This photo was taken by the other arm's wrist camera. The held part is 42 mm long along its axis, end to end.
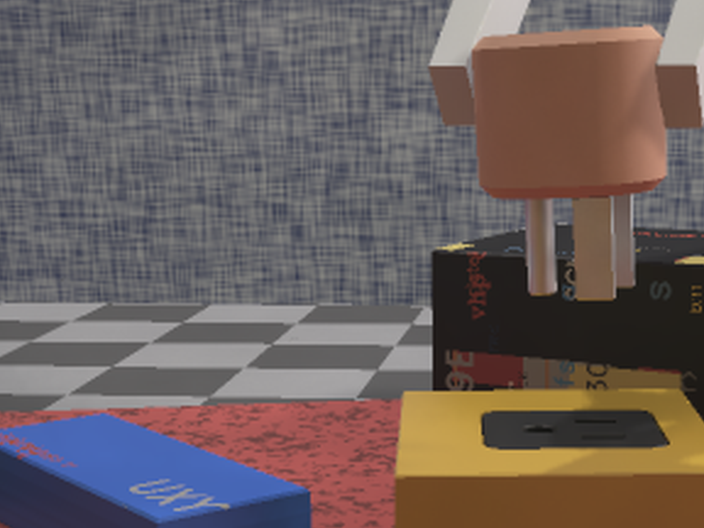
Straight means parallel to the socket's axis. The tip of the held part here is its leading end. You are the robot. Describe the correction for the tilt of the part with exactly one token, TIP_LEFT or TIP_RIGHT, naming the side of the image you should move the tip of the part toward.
TIP_LEFT

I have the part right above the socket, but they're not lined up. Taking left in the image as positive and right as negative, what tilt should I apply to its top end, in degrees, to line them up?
-3°

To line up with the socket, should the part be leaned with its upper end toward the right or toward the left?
Its upper end should be leaned toward the right.

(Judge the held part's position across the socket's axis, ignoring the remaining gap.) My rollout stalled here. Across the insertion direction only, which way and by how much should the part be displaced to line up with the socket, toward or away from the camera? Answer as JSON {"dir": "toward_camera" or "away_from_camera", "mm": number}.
{"dir": "away_from_camera", "mm": 18.6}

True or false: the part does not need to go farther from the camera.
False
